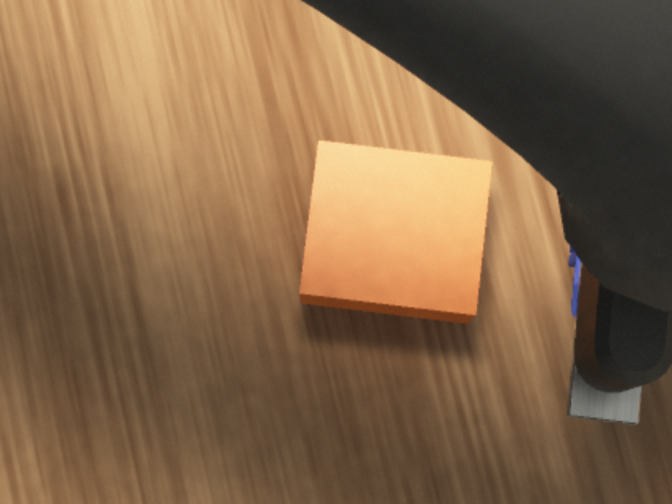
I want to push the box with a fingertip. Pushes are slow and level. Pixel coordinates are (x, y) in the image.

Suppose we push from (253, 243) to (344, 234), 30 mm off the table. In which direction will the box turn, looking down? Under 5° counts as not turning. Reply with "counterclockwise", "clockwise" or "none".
none
